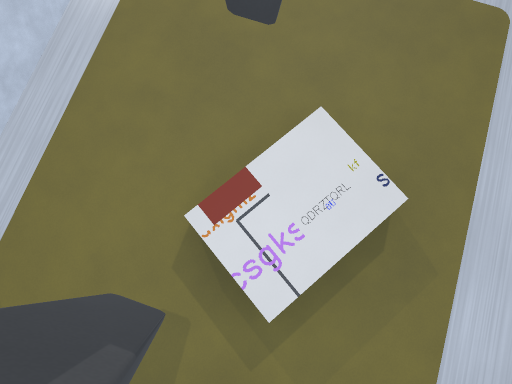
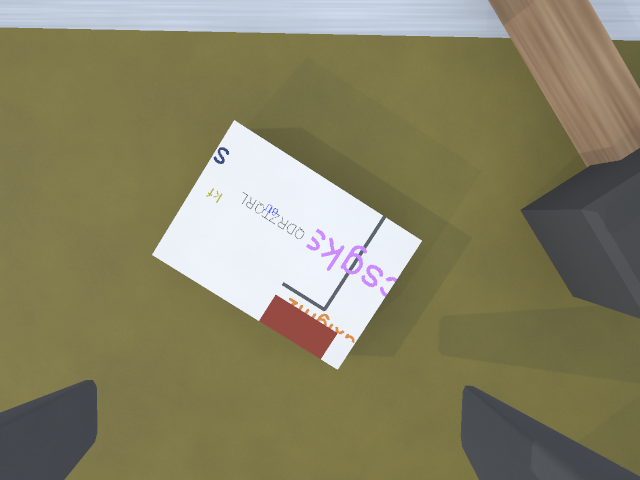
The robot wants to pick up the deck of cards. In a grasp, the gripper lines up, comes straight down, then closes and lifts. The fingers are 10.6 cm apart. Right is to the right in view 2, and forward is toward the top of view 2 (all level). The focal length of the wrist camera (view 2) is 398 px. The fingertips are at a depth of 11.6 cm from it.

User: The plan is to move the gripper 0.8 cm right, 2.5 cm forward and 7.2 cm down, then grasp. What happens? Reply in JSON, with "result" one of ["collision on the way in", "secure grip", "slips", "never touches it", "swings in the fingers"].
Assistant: {"result": "collision on the way in"}
